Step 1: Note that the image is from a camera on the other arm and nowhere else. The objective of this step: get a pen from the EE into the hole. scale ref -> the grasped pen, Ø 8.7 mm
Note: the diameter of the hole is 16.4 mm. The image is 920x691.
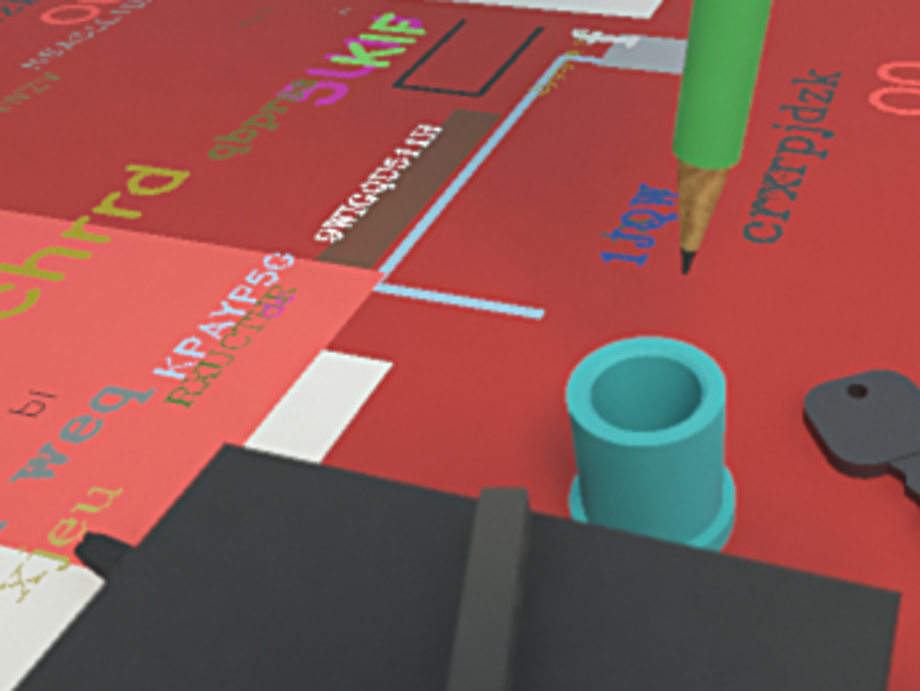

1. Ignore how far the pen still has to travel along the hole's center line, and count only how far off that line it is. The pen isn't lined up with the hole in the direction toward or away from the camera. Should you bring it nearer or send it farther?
Nearer
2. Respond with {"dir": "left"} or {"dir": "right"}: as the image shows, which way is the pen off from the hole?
{"dir": "right"}
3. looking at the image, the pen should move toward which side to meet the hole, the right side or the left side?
the left side
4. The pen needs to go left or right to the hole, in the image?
Left
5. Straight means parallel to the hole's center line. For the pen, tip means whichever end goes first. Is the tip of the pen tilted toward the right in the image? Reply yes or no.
no
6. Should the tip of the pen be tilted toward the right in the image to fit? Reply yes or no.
yes
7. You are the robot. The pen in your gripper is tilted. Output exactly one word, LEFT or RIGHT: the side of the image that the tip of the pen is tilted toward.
LEFT
